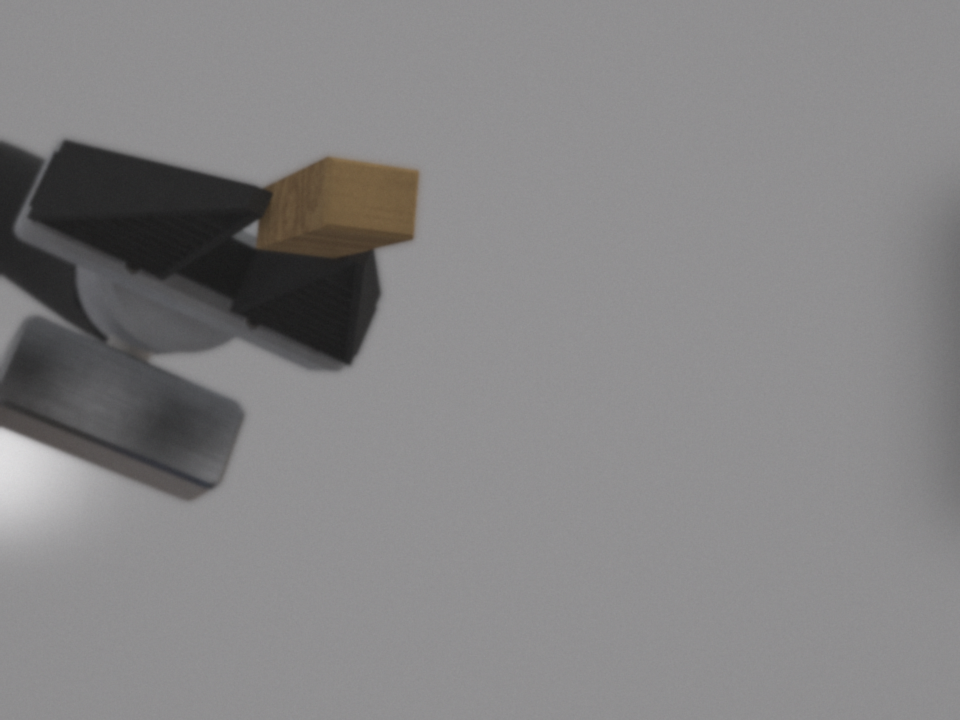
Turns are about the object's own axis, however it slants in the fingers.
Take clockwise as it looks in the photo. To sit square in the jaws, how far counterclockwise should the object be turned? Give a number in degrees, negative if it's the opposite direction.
-19.0
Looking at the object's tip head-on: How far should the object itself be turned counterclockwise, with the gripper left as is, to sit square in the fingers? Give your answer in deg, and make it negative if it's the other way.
-19.0
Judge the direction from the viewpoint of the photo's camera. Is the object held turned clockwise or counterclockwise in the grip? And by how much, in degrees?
Counterclockwise, 19.0°
